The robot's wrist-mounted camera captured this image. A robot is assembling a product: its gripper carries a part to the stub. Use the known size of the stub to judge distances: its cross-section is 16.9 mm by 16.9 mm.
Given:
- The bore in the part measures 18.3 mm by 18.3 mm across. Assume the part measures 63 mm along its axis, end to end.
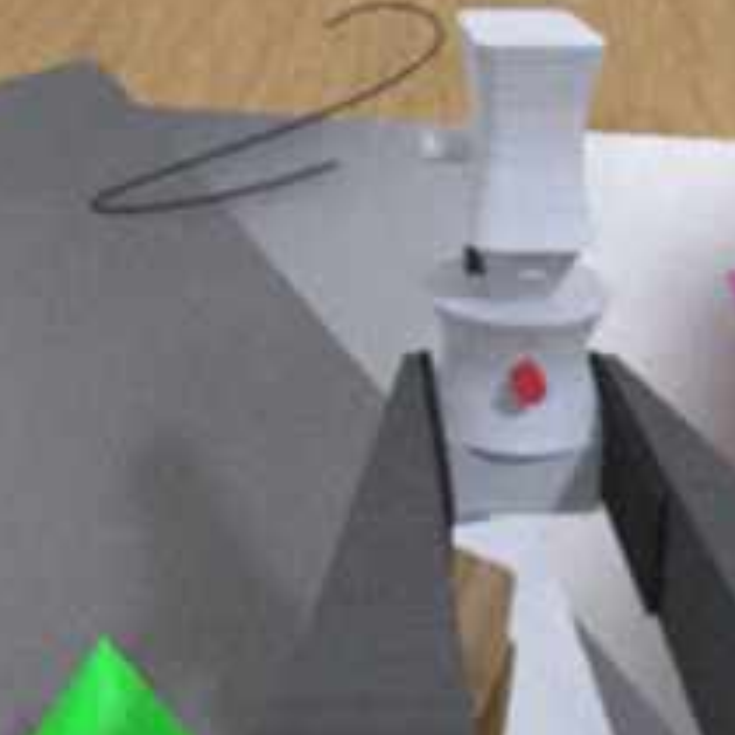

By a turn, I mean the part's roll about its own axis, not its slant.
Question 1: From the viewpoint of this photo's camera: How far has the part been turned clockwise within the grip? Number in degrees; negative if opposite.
0
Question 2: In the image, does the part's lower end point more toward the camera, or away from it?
Away
